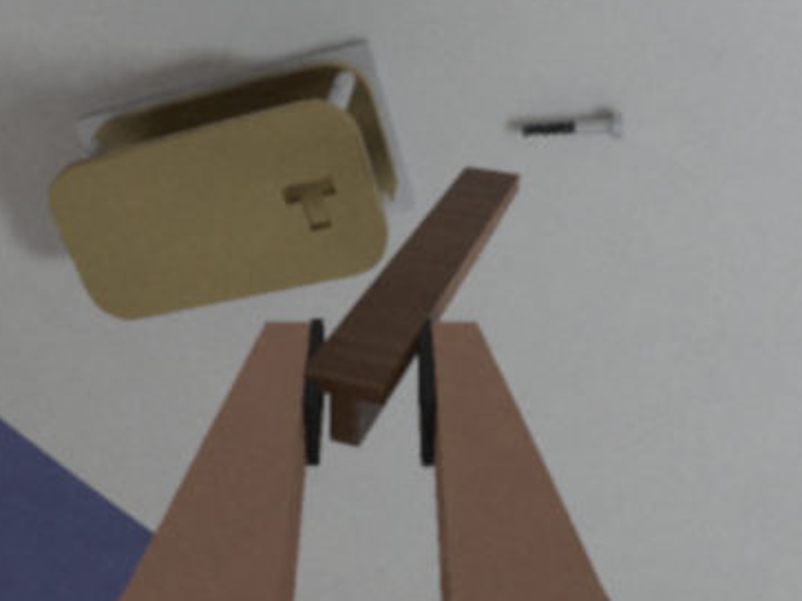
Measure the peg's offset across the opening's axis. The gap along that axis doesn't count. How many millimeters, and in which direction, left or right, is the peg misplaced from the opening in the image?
40.3 mm, right
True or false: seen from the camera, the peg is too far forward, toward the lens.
True
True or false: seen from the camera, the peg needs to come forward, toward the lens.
False
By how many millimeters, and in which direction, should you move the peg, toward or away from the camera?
18.5 mm away from the camera
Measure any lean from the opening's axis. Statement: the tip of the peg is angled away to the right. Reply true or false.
true
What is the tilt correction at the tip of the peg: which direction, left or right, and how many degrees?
Left, 15°
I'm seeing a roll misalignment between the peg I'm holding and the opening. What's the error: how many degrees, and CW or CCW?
15° CW
